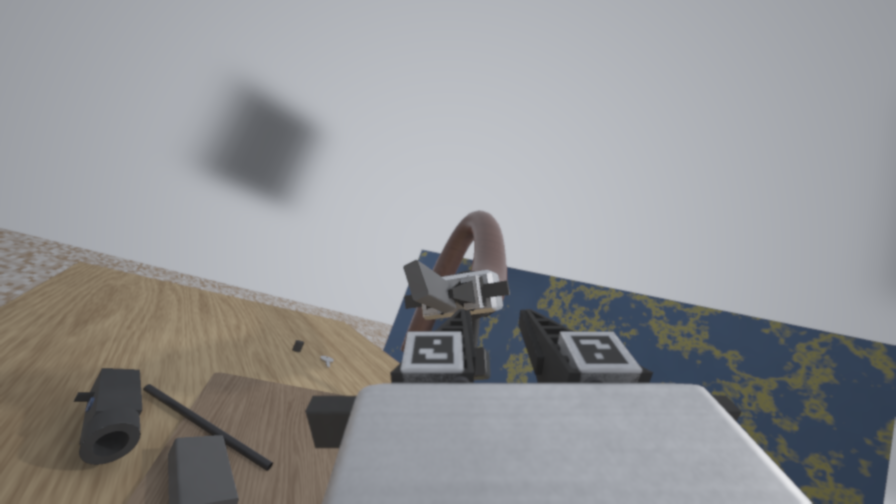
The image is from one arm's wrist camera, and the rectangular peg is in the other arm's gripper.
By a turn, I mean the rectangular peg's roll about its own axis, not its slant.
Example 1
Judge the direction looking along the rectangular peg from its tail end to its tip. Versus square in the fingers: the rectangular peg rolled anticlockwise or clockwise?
clockwise
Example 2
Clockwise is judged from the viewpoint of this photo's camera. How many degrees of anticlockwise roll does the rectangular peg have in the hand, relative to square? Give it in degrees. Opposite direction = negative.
17
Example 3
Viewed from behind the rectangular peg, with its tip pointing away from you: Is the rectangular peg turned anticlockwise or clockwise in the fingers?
clockwise
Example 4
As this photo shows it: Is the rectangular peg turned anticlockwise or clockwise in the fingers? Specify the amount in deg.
anticlockwise, 17 degrees
